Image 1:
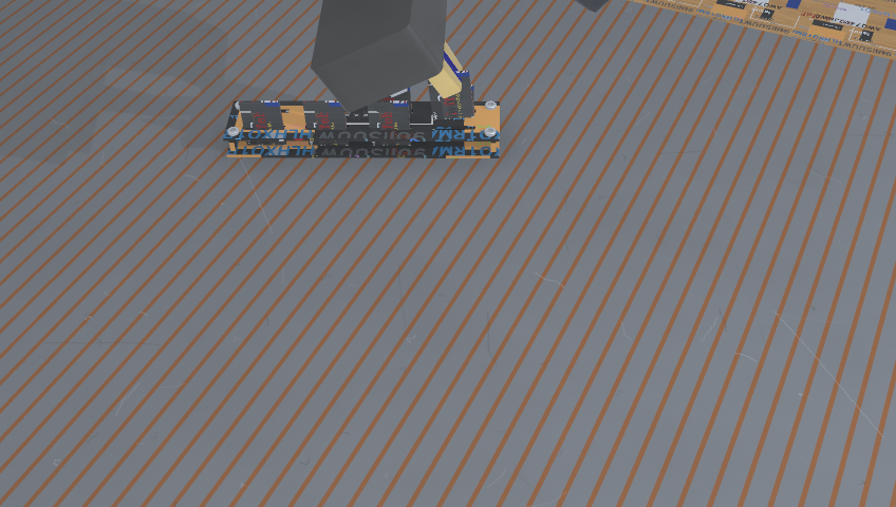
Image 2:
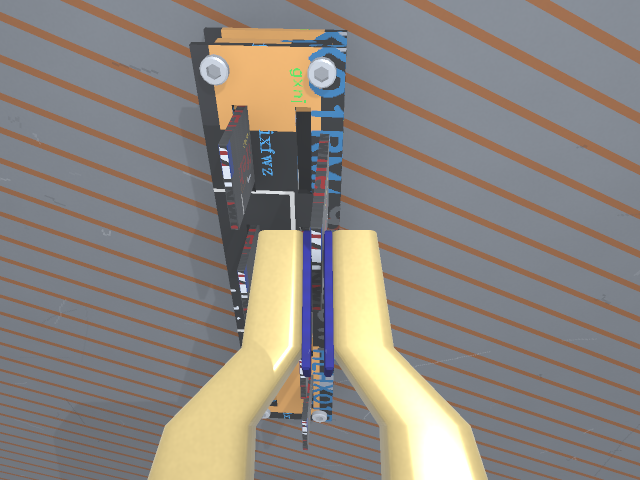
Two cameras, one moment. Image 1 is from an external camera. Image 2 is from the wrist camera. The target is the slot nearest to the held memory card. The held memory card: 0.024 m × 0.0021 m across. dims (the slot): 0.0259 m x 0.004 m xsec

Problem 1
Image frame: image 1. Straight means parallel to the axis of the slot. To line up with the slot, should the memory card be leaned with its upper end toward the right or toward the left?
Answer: Its upper end should be leaned toward the right.

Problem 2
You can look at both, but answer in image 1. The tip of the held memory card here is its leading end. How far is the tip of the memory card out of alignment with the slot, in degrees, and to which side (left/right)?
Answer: 4.4 degrees, right

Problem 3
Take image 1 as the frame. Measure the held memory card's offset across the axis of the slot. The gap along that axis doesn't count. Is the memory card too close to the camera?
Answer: Yes.

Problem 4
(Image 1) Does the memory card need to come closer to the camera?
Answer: No.

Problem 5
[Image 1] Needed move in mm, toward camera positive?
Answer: -6.2 mm
